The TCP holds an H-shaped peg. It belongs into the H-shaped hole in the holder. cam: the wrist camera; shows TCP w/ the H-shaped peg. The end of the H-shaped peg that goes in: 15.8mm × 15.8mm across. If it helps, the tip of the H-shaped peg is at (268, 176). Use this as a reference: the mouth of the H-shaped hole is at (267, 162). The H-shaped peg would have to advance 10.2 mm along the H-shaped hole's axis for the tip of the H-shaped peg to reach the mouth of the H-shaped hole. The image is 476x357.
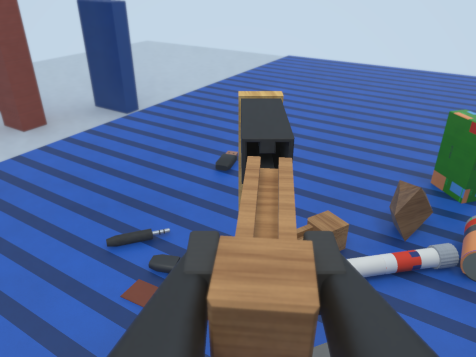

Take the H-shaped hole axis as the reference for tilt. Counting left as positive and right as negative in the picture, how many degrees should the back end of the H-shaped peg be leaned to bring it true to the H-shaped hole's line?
-5°
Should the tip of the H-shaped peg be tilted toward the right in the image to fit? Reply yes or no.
no
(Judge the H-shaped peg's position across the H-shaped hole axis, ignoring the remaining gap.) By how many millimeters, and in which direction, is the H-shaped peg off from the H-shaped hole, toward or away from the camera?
0.8 mm away from the camera
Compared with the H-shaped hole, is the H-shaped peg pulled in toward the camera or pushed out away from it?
Pushed out
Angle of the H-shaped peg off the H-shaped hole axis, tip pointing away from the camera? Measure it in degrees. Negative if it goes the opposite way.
-1
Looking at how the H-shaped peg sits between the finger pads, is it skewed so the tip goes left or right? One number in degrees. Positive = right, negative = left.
5
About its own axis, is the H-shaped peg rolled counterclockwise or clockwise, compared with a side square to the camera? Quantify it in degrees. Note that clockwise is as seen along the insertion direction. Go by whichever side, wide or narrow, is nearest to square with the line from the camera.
0°
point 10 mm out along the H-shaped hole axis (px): (269, 173)
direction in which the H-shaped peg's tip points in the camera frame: [0.09, -0.49, 0.86]
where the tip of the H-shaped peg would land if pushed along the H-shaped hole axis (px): (267, 164)
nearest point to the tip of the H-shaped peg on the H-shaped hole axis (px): (269, 174)
